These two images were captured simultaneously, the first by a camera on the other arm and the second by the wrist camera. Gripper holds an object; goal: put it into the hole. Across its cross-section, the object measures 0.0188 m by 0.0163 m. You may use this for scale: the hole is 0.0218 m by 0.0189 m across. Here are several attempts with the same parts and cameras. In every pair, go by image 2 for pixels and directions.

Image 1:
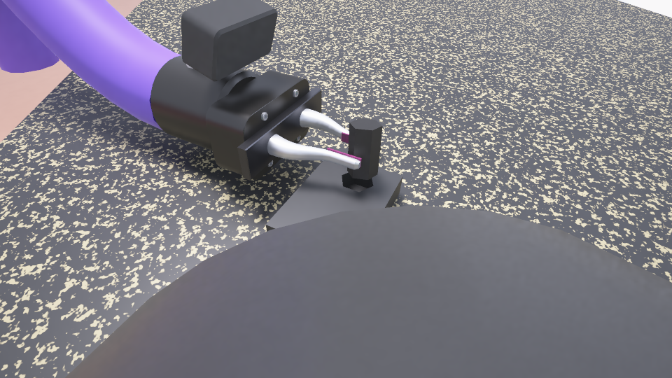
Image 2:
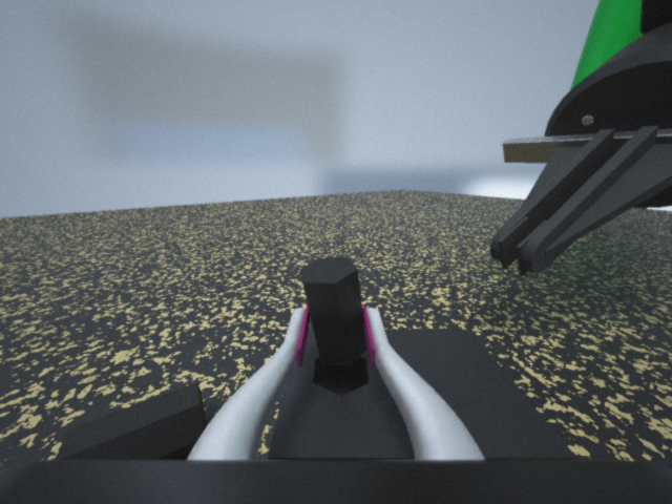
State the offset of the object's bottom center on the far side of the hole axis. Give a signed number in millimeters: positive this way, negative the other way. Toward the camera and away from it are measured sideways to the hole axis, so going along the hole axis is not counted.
3

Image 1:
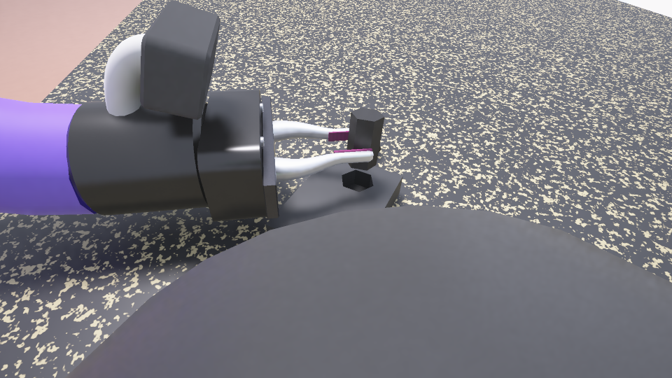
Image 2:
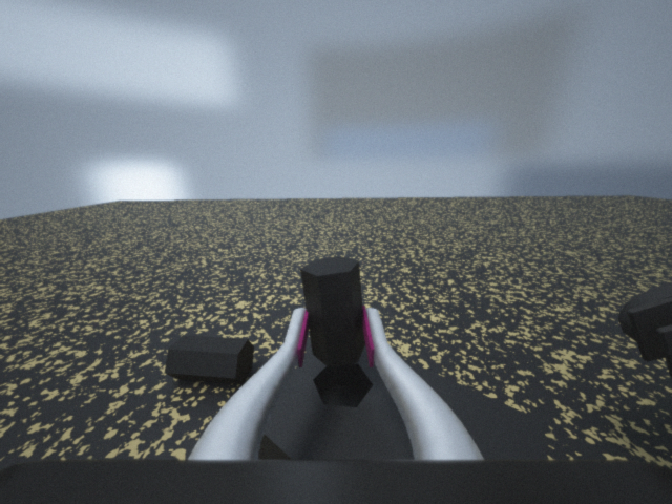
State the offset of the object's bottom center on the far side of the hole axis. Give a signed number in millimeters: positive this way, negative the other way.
1

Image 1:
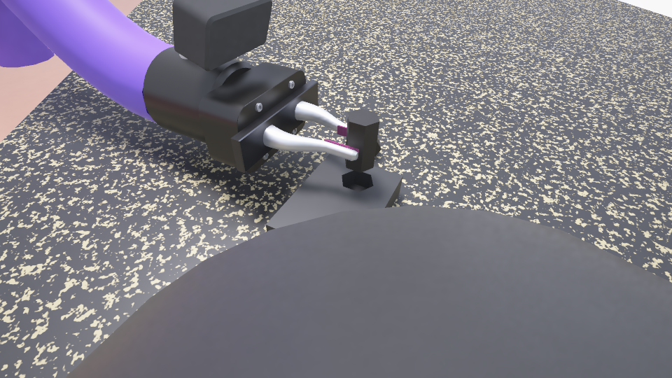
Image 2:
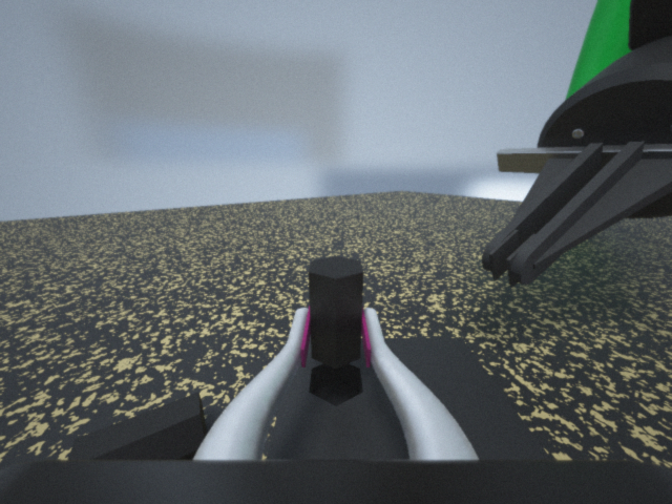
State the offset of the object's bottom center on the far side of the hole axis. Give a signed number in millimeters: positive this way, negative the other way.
0

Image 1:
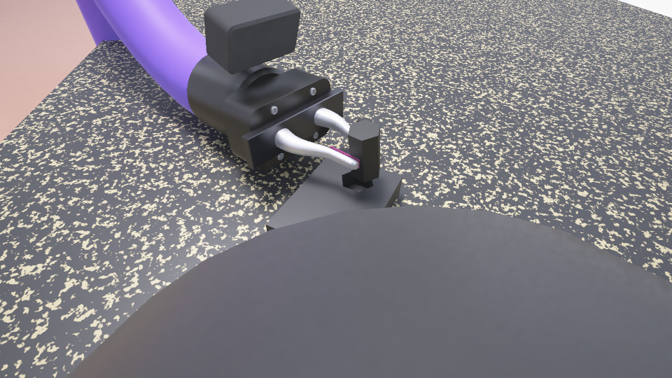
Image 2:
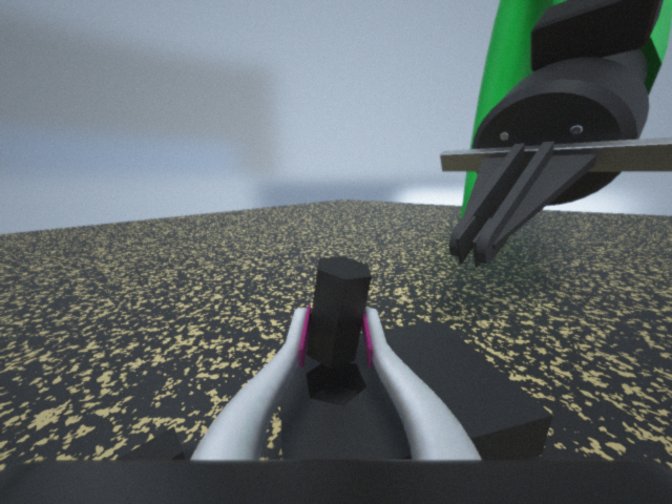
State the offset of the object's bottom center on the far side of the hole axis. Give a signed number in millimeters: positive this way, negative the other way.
5

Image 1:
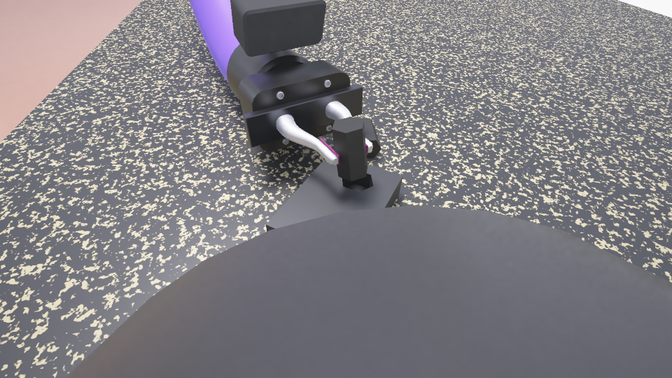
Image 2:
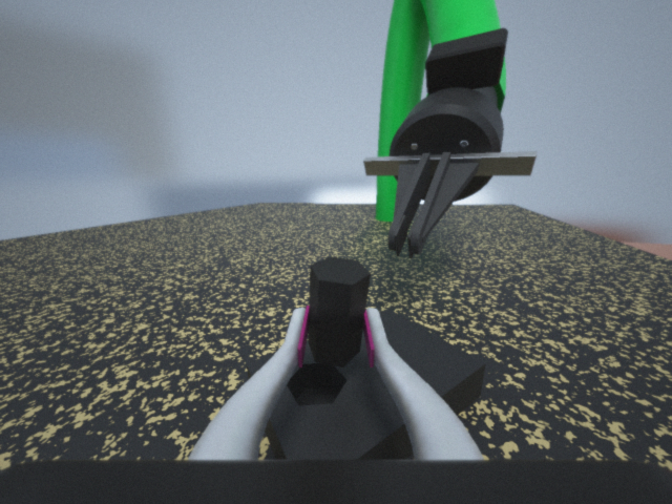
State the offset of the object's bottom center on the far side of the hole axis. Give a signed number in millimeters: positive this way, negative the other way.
3

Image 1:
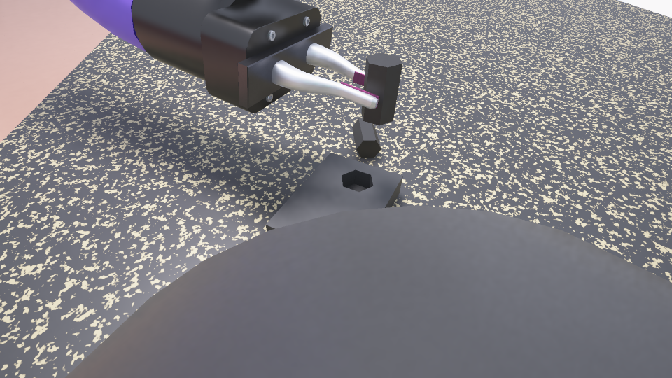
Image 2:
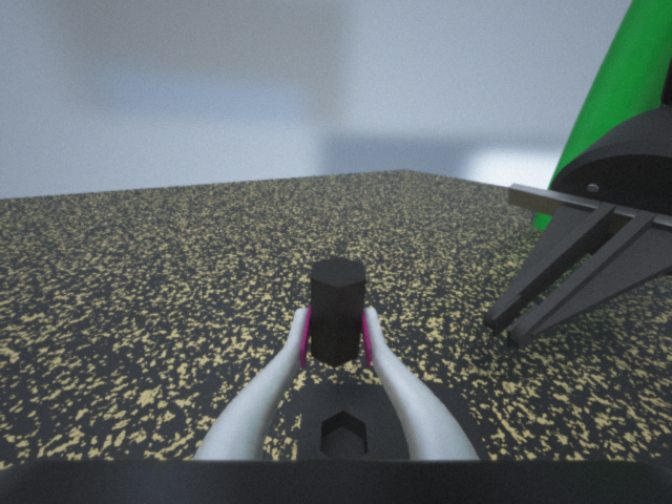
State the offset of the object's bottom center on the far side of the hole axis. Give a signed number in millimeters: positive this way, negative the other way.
5
